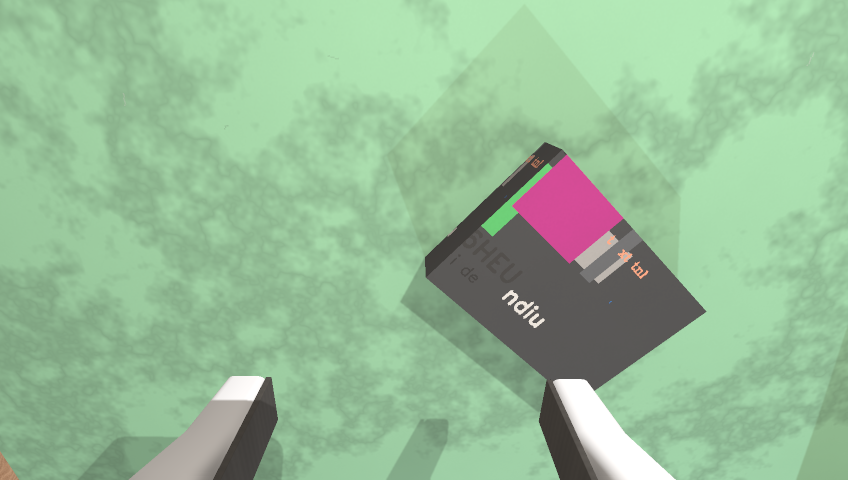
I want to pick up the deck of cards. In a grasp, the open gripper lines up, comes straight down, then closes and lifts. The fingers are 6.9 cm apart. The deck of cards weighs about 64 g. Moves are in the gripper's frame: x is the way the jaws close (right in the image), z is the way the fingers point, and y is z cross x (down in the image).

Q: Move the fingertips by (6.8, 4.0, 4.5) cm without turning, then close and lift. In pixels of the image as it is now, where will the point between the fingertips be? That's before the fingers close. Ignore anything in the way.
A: (573, 391)

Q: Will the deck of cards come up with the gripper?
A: No
